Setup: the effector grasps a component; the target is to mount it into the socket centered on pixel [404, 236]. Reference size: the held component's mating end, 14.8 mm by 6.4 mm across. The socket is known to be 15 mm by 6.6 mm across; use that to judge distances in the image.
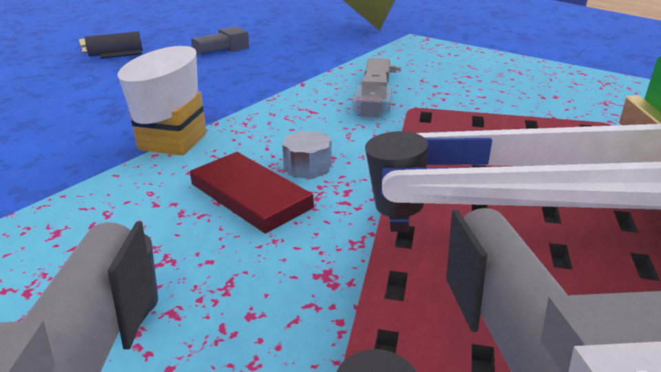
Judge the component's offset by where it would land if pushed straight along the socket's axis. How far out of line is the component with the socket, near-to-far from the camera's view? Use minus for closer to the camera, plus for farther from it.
-12.8 mm

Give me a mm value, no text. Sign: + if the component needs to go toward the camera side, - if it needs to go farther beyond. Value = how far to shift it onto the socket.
-12.8

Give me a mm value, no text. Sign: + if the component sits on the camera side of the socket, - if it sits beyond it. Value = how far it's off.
12.8

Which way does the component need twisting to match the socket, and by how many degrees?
Clockwise, 4°

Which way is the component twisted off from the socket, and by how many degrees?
Counterclockwise, 4°

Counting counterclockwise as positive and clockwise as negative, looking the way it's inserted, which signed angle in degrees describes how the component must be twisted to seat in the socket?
-4°

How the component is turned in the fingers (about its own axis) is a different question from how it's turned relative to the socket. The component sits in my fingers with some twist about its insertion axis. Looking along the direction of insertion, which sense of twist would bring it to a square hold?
Counterclockwise

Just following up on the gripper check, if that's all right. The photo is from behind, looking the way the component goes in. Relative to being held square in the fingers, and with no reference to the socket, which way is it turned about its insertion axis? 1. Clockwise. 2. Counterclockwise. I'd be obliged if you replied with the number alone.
1

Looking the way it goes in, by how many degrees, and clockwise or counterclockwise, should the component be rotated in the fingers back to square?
It should be rotated 9° counterclockwise back to square.

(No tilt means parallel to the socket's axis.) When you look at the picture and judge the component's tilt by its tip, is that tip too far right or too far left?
The tip is too far right.

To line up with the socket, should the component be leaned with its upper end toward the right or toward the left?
Its upper end should be leaned toward the right.

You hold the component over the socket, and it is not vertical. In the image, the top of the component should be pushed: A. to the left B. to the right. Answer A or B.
B

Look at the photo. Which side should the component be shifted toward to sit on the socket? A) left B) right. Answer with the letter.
B
